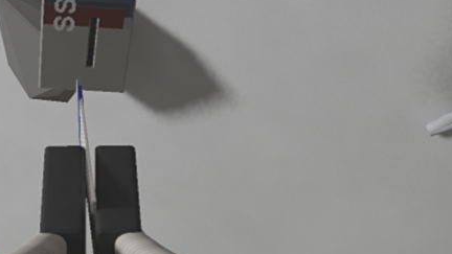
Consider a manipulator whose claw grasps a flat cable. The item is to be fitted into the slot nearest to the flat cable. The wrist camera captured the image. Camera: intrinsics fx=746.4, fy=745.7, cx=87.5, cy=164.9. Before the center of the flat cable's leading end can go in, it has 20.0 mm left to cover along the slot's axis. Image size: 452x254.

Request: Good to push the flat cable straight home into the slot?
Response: Not yet. Tilt the flat cable's back end 4° left and 6° farther from the camera, pivoting on its tip. Roll it 5° clockwise, as seen from its back end. Move the flat cable 3 mm right and 3 mm closer to the camera. Then guide it straight in.
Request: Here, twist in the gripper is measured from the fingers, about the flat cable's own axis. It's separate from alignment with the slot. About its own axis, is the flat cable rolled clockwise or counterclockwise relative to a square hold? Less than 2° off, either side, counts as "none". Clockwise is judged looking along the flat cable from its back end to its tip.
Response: none
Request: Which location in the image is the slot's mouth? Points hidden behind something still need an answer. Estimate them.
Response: (91, 43)
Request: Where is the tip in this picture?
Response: (78, 102)
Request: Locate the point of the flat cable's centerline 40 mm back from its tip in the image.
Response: (92, 211)
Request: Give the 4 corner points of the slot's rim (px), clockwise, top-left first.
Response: (91, 18), (97, 19), (92, 67), (86, 66)
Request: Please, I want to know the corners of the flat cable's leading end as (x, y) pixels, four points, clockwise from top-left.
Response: (76, 76), (80, 76), (81, 126), (77, 126)
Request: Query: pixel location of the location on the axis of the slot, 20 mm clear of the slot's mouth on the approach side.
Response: (92, 91)
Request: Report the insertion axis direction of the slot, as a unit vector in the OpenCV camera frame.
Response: [0.00, -0.67, 0.74]
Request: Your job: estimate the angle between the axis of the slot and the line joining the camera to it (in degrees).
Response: 33°
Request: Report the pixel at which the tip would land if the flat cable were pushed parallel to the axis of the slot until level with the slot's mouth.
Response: (79, 53)
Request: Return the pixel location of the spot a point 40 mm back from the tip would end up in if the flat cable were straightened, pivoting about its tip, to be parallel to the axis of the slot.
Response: (77, 228)
